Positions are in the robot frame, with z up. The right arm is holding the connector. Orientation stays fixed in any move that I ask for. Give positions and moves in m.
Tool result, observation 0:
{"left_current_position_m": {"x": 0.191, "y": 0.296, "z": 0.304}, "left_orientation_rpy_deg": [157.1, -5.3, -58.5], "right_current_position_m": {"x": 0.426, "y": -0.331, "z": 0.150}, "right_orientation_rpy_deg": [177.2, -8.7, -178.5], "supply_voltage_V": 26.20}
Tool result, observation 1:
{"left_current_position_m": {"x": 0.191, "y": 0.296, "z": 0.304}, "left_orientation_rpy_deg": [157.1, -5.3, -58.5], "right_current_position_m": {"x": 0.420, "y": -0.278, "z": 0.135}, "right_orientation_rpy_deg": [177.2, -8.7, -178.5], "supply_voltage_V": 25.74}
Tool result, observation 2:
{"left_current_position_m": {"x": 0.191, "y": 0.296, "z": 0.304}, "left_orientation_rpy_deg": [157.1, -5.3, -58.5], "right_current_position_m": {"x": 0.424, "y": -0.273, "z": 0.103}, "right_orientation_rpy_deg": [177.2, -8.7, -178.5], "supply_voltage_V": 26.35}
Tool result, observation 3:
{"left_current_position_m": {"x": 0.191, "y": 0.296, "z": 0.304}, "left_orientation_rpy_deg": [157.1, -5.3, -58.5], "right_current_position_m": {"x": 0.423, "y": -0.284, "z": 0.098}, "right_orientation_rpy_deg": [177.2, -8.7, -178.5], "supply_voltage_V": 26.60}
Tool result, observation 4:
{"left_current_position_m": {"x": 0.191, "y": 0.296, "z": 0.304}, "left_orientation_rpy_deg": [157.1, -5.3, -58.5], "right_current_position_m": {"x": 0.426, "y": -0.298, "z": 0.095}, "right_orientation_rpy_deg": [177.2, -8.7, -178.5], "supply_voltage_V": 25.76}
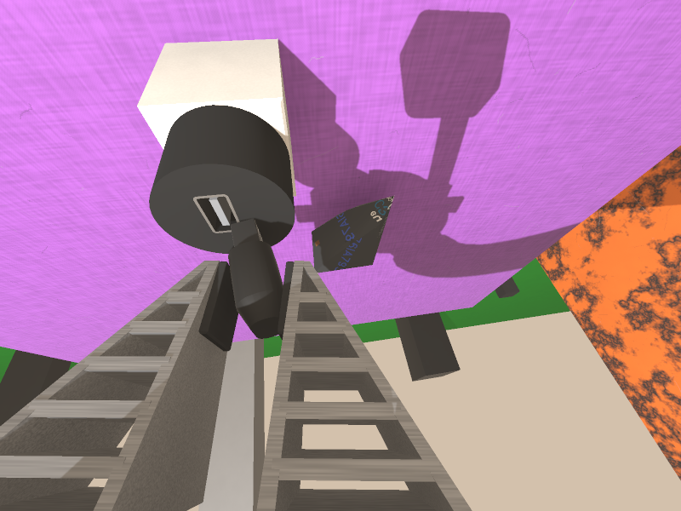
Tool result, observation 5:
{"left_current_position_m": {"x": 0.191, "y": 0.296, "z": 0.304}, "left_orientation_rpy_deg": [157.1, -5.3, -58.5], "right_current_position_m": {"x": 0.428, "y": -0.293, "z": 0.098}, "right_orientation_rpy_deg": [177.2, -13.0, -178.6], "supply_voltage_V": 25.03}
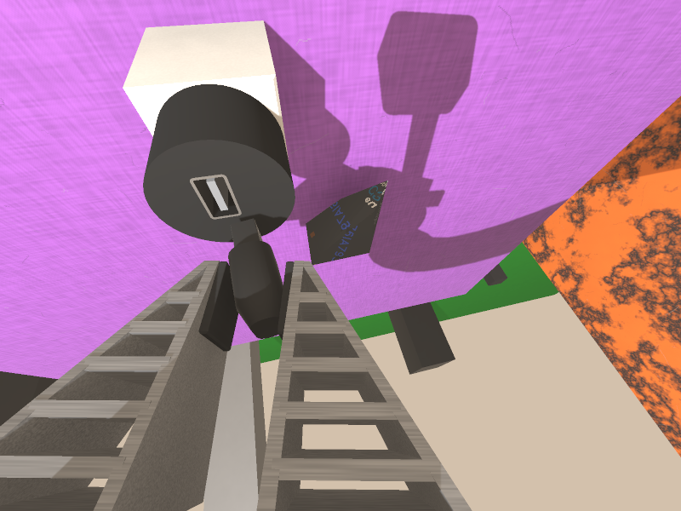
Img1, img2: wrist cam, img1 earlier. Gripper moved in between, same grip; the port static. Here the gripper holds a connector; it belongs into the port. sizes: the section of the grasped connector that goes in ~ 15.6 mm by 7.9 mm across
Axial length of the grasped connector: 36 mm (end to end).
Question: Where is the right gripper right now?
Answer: {"x": 0.428, "y": -0.293, "z": 0.098}
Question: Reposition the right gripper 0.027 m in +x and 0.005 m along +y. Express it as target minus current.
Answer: {"x": 0.027, "y": 0.005, "z": 0.000}
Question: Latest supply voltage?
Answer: 25.03 V
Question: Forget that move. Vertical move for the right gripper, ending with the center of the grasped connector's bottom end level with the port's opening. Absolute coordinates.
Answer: {"x": 0.428, "y": -0.293, "z": 0.094}
